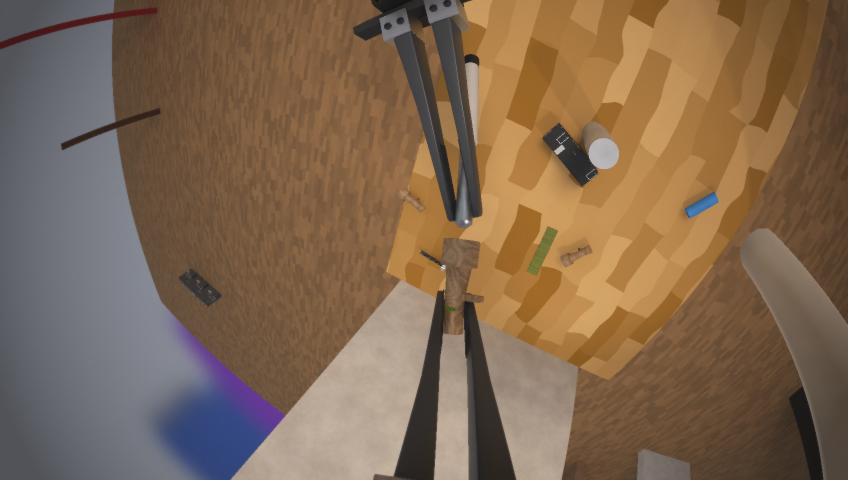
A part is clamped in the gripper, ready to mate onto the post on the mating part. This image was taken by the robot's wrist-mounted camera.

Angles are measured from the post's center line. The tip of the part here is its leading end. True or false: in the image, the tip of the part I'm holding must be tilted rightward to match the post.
False
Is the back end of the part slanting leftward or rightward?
It slants leftward.
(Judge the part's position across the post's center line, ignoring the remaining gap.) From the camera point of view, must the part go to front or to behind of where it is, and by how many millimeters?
To front, 2.8 mm
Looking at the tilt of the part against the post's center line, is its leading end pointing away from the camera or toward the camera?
Toward
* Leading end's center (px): x=462, y=240
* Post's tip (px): x=463, y=226
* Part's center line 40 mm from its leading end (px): x=452, y=316
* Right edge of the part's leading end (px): x=480, y=242
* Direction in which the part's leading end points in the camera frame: [0.12, -0.99, 0.04]
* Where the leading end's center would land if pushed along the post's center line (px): x=463, y=228
